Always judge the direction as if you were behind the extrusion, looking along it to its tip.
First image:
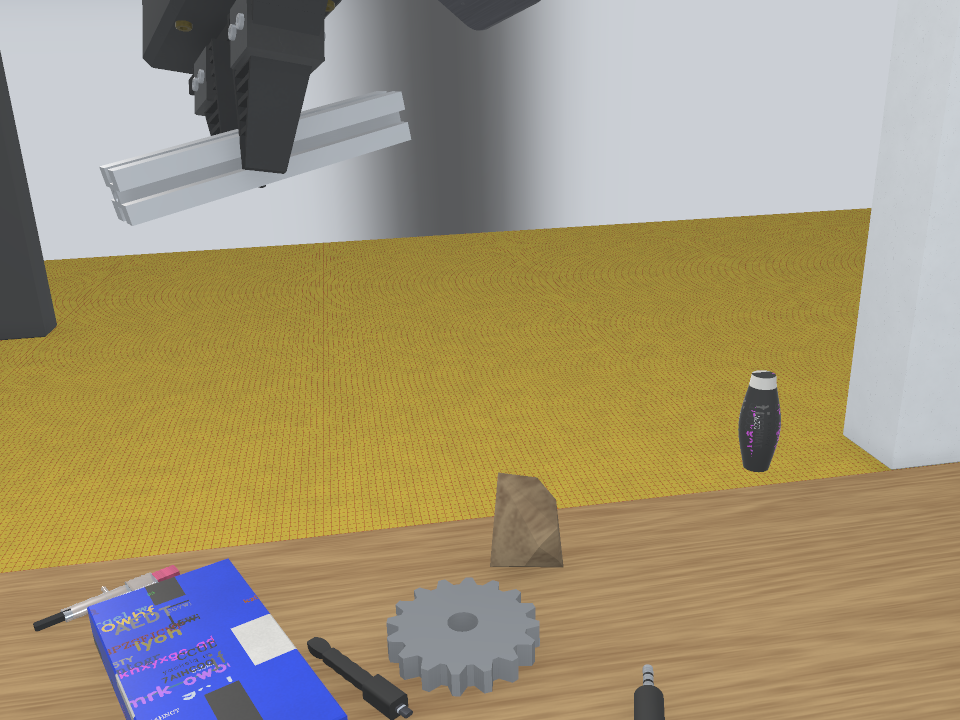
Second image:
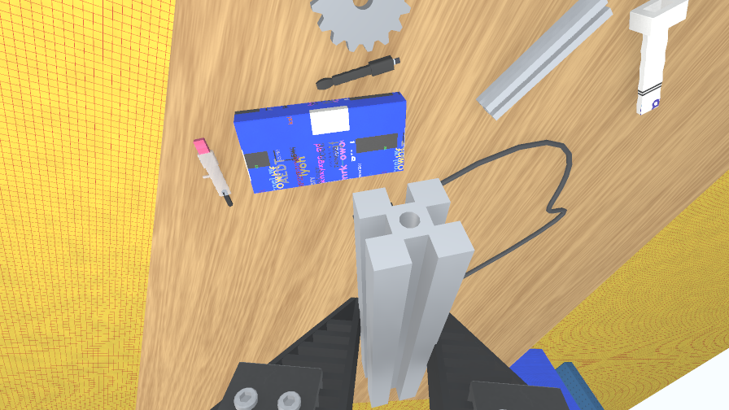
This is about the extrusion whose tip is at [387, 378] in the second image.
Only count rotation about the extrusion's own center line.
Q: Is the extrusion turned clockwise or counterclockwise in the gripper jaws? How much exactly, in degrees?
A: Counterclockwise, 17.5°
